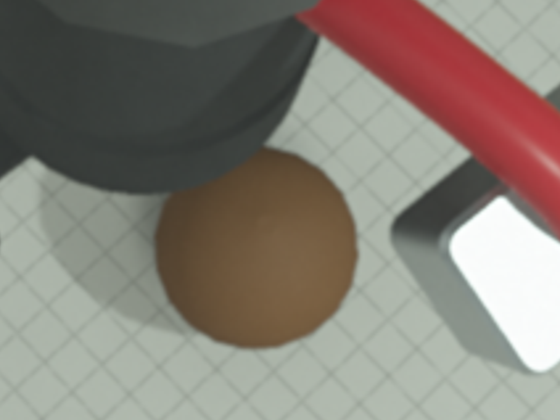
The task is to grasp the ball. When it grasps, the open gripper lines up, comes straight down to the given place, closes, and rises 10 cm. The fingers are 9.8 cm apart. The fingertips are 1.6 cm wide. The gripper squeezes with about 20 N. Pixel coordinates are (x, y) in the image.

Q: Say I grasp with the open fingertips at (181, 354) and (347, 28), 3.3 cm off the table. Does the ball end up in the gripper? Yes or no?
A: Yes
